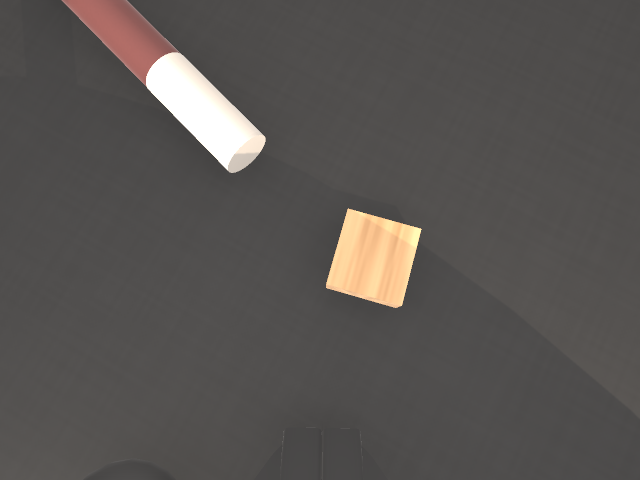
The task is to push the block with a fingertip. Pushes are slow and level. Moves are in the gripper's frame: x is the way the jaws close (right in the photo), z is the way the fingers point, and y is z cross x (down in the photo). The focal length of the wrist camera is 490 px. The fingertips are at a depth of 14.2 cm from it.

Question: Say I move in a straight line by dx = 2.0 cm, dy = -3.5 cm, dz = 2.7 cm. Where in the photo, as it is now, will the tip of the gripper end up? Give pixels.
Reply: [388, 294]

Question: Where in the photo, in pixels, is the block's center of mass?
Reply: [372, 259]

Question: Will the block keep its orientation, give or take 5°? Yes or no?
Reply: No

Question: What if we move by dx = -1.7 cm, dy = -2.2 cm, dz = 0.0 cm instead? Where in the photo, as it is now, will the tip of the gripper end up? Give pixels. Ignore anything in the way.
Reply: [261, 388]
